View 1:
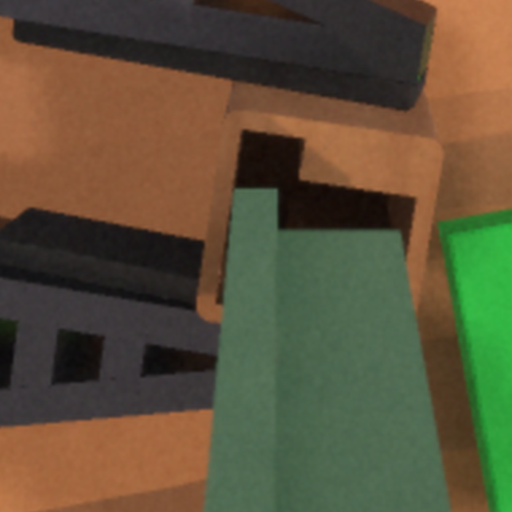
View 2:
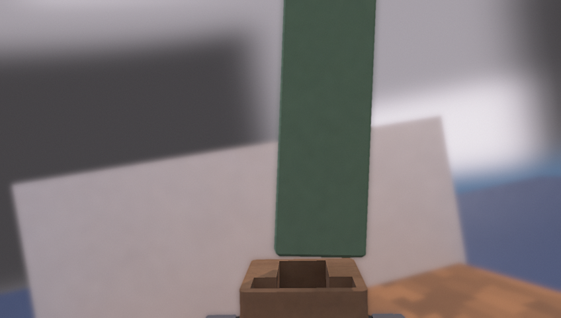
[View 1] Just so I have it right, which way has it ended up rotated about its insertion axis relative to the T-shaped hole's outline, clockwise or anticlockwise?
Anticlockwise

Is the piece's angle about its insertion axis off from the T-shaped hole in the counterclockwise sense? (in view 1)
Yes.

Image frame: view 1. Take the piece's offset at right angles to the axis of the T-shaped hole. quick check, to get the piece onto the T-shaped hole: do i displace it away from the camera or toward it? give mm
toward the camera, 1.6 mm

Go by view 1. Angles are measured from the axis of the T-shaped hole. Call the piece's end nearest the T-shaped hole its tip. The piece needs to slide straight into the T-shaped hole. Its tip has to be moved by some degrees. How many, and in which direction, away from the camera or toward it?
3.7 degrees, away from the camera.

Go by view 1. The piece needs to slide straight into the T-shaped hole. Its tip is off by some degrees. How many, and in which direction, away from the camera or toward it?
3.7 degrees, toward the camera.
